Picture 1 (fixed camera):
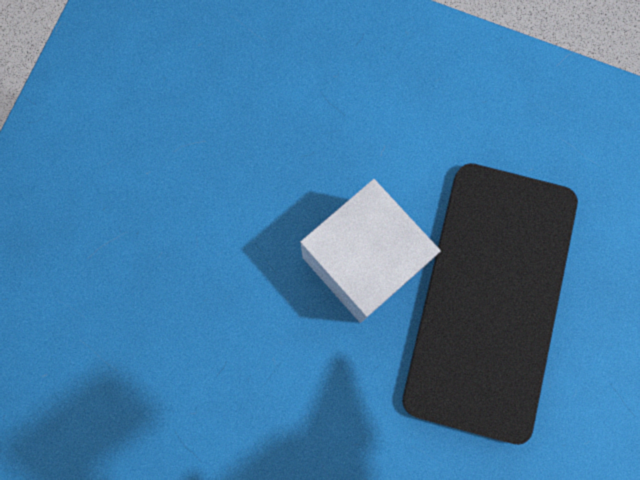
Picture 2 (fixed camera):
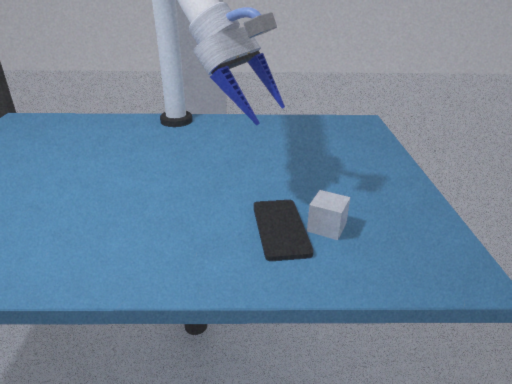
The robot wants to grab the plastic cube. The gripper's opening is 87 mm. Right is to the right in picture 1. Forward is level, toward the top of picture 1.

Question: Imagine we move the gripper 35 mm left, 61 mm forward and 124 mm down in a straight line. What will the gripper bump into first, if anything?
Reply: Nothing
